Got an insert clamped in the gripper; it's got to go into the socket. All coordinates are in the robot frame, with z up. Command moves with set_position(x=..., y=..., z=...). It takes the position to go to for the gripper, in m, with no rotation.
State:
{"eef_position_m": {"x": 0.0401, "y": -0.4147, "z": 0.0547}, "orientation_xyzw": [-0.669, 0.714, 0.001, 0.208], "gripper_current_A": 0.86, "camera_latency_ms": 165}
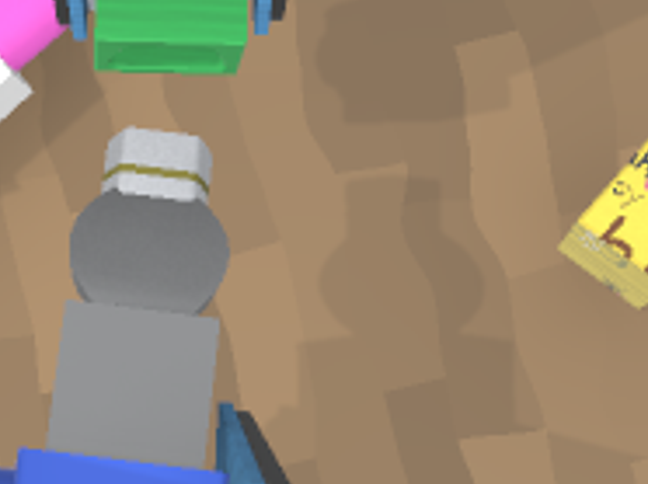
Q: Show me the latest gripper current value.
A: 0.86 A
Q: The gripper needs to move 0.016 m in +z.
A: set_position(x=0.0401, y=-0.4147, z=0.0707)
